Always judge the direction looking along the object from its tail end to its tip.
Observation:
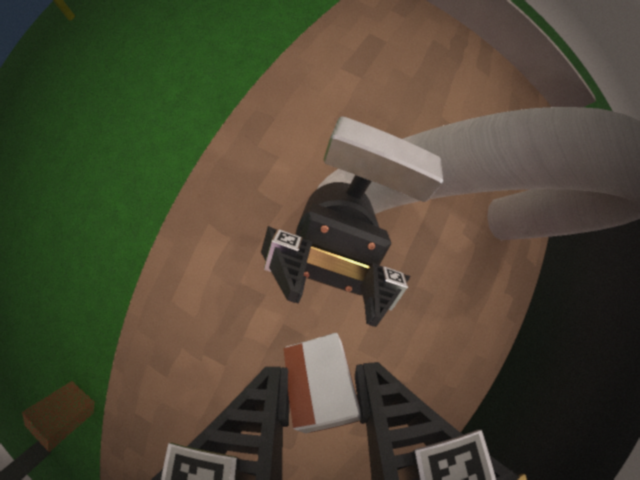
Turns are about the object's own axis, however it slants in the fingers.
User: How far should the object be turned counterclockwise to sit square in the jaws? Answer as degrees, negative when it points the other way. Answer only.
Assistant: -15
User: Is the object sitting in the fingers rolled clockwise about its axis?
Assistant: No
